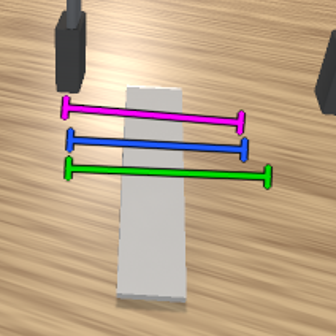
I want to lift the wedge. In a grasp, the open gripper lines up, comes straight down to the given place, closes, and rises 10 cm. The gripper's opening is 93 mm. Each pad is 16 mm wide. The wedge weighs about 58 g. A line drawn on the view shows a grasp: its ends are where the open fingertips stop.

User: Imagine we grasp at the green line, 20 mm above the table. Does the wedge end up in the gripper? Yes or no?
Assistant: Yes
